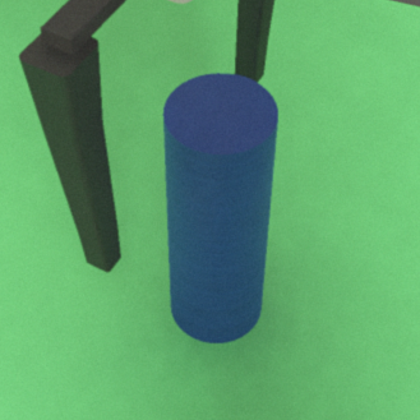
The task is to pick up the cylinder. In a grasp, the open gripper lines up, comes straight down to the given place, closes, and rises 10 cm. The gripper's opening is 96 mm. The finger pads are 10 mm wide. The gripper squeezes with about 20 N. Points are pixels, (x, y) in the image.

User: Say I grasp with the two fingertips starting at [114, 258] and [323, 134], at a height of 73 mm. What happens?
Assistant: It's held firmly, and lifts cleanly.
